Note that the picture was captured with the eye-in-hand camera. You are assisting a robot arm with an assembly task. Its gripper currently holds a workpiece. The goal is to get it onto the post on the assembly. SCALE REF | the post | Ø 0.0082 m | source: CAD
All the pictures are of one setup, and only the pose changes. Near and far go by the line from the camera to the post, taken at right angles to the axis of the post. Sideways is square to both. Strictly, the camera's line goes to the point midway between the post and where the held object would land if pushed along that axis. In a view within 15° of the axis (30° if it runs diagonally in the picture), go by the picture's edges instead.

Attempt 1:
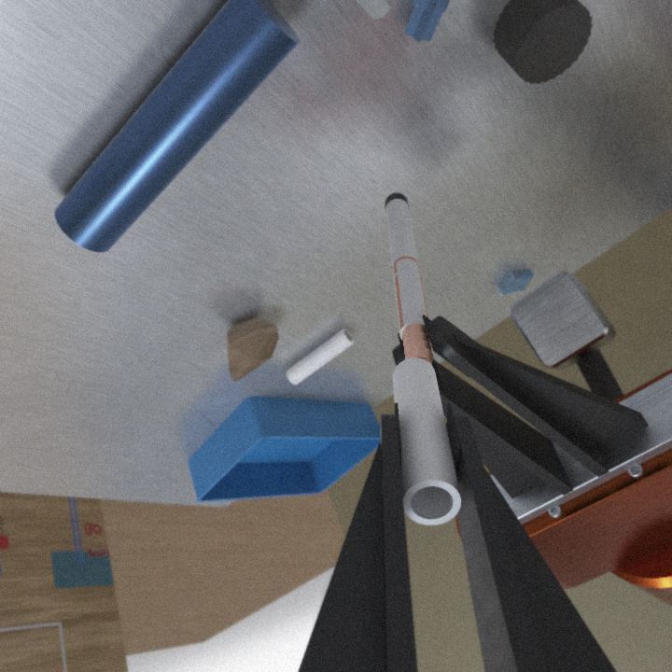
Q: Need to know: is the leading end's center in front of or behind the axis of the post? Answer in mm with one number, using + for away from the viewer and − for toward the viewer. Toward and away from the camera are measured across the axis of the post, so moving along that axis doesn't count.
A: -0.4
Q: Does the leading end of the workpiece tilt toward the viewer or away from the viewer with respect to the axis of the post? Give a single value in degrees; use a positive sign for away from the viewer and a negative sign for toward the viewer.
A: 10
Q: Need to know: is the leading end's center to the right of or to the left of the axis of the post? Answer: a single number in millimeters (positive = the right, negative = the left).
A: -2.1

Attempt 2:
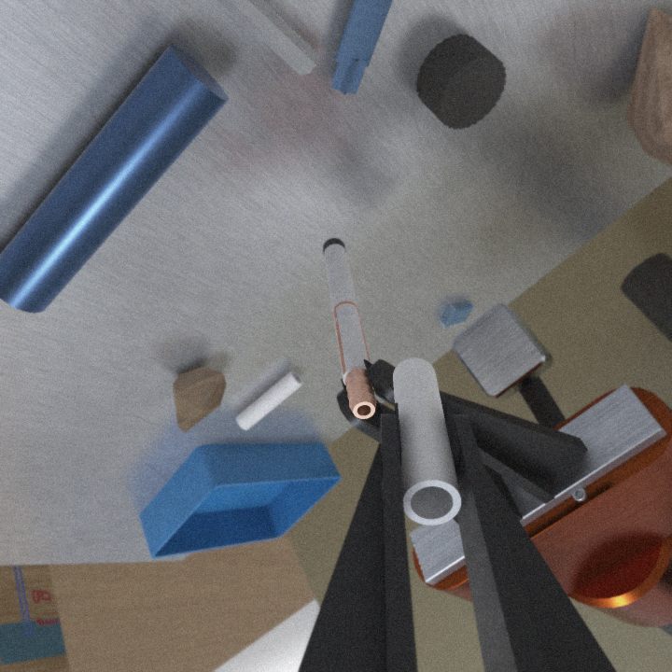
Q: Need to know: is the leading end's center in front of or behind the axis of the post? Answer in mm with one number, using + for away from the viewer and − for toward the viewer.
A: -8.9
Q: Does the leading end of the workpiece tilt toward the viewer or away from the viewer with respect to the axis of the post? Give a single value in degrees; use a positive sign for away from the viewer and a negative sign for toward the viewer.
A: 8
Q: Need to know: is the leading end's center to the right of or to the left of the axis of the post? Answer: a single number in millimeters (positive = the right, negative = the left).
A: 16.0

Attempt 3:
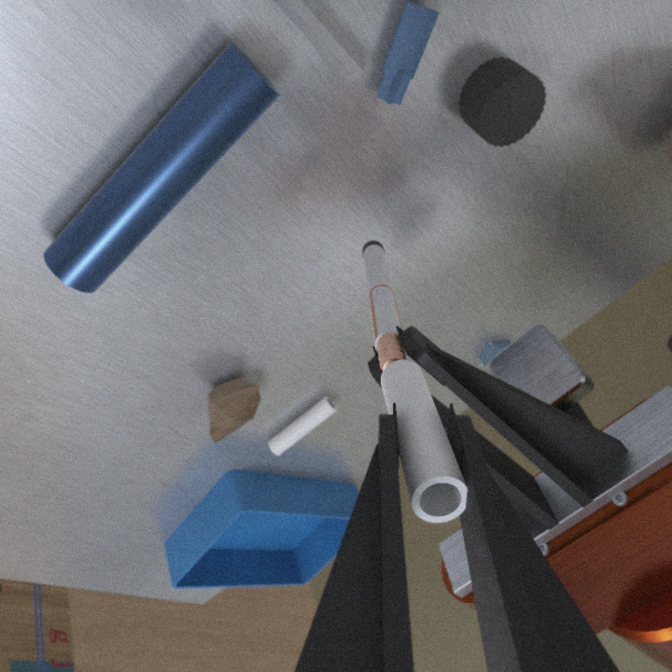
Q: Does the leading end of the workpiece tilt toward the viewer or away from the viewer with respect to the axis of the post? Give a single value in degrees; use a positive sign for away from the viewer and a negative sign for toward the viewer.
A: 0
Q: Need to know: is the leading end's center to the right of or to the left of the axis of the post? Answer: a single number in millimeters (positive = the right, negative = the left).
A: 1.5

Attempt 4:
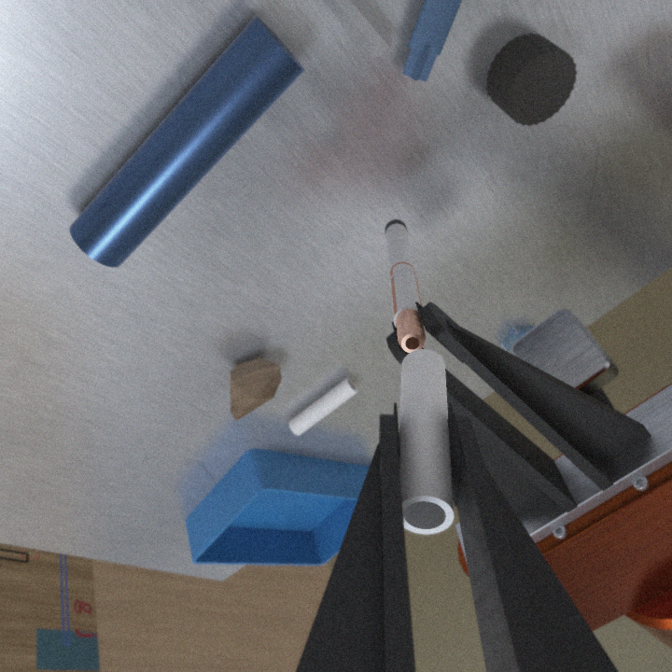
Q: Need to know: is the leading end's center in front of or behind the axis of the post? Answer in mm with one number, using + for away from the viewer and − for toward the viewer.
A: 2.7
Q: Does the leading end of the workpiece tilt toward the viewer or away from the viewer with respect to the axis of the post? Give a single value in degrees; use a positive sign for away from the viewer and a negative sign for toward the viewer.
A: -7
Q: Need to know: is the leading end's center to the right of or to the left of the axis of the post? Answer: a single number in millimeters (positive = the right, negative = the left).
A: 2.0

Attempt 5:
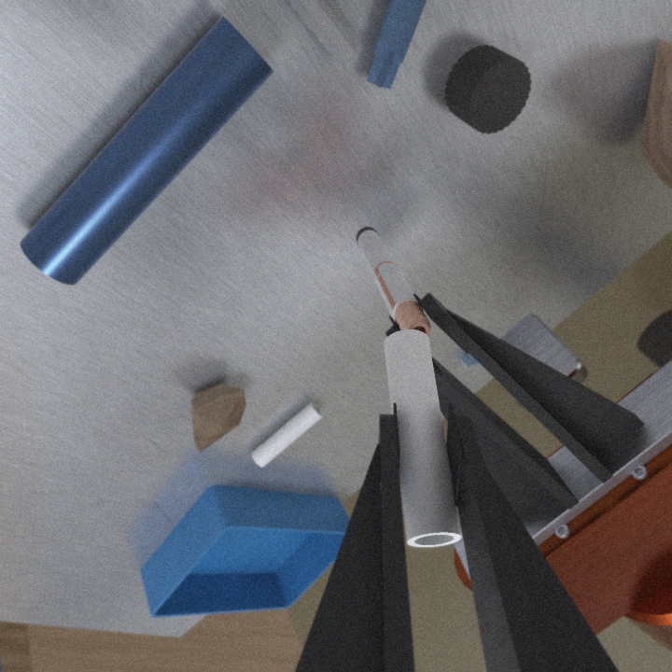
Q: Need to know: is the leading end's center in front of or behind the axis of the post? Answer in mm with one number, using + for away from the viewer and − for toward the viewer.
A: -2.3
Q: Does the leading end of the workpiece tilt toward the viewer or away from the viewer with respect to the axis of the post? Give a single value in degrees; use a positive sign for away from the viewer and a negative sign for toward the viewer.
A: -31
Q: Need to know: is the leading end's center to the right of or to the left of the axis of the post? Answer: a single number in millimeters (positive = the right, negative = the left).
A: -4.0

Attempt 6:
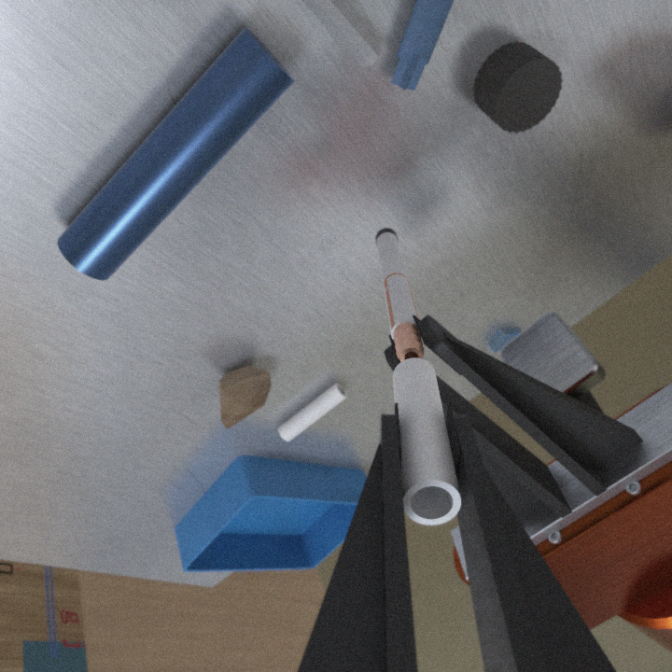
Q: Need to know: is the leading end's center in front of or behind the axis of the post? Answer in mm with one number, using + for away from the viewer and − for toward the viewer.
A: 1.6
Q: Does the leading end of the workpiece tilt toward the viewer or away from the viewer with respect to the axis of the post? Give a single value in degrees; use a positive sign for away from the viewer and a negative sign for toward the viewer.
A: 1
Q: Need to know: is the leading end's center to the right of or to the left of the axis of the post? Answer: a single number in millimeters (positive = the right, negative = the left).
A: -0.3

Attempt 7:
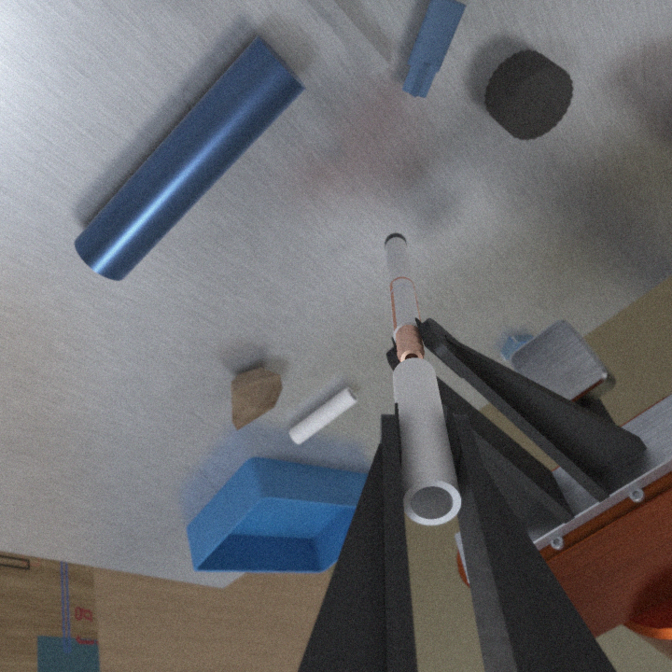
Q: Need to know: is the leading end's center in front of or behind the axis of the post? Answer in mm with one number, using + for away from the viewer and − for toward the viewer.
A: 0.0
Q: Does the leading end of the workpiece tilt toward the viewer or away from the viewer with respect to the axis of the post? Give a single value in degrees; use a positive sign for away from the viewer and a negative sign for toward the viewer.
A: 0
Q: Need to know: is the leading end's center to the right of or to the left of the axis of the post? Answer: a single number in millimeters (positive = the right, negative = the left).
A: 0.0

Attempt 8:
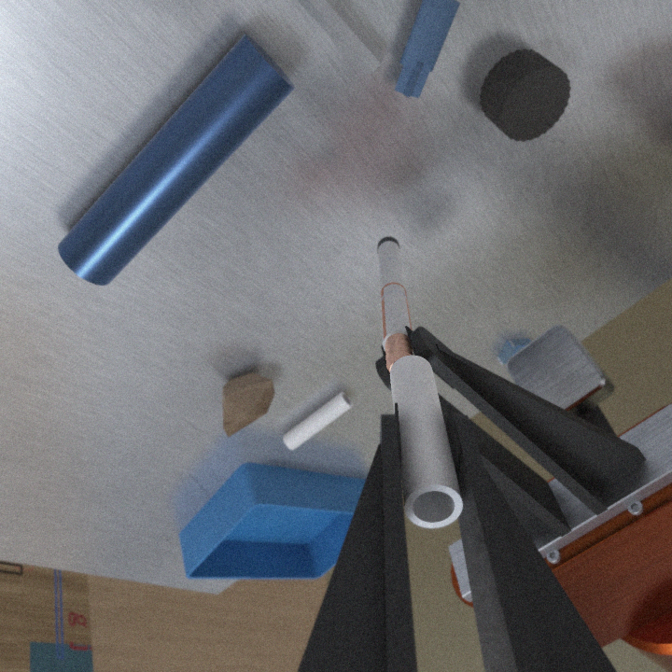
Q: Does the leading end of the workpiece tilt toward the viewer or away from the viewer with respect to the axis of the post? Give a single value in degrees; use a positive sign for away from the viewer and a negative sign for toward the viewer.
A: -2
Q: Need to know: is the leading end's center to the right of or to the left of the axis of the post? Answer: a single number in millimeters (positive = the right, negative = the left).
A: 2.6
